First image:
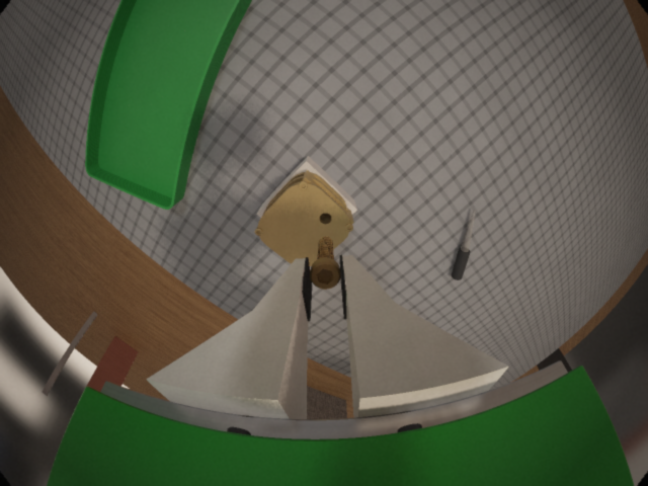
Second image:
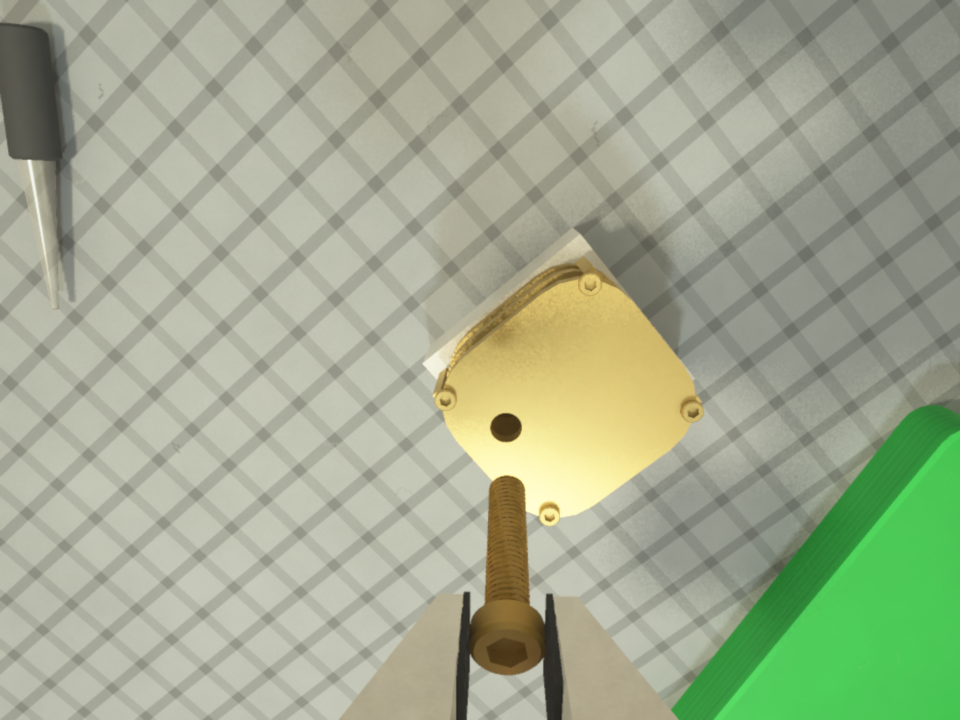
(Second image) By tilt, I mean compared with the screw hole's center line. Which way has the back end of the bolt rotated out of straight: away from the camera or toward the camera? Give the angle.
Away from the camera, 12°
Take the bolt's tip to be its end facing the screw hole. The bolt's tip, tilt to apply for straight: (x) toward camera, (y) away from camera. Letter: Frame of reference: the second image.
y
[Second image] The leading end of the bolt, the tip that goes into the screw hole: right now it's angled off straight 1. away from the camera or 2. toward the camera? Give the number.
2
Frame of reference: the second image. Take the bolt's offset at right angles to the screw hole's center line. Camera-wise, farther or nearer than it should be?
Farther
